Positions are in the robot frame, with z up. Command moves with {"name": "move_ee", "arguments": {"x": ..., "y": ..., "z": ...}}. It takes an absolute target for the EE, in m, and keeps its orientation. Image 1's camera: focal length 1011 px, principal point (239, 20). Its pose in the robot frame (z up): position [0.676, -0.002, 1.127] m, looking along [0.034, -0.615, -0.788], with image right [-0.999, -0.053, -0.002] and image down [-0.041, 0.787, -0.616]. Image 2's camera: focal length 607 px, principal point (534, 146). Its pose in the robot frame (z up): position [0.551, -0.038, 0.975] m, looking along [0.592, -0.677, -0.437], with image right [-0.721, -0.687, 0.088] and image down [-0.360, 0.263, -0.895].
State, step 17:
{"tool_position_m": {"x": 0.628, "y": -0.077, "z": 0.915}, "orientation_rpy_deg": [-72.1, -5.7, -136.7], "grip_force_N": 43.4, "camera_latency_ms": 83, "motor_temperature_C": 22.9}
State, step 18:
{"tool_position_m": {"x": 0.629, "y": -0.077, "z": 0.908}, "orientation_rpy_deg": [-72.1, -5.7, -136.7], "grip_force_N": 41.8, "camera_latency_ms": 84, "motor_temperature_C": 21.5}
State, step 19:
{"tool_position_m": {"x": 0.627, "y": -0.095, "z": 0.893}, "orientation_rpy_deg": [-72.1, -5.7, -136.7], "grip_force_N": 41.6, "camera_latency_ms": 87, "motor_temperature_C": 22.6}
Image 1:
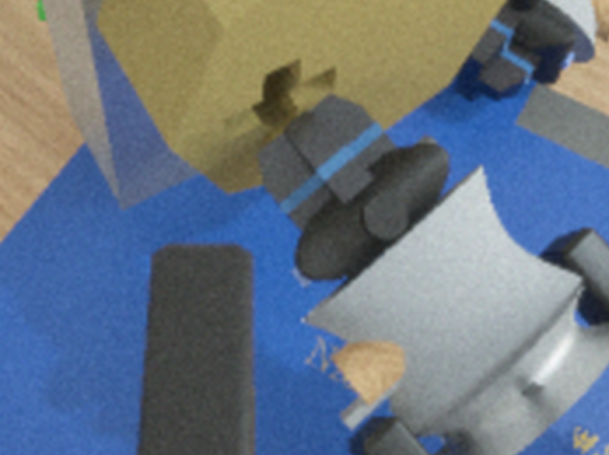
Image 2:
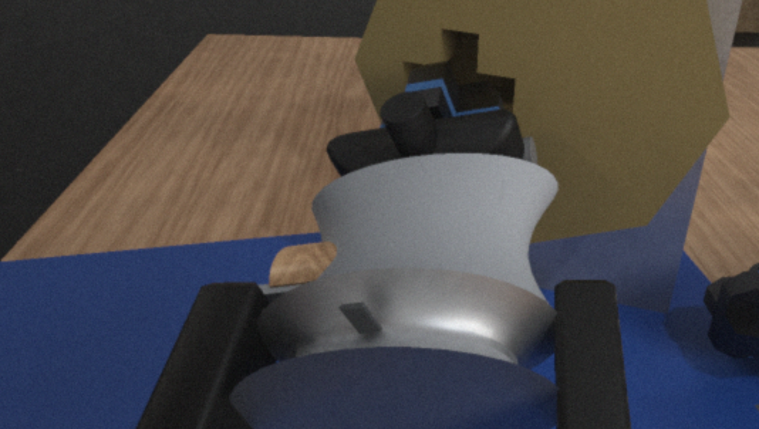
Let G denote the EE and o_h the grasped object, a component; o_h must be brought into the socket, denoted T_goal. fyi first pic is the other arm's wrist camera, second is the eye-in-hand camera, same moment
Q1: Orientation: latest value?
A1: [-72.1, -5.7, -136.7]

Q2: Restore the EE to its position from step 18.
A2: {"name": "move_ee", "arguments": {"x": 0.629, "y": -0.077, "z": 0.908}}
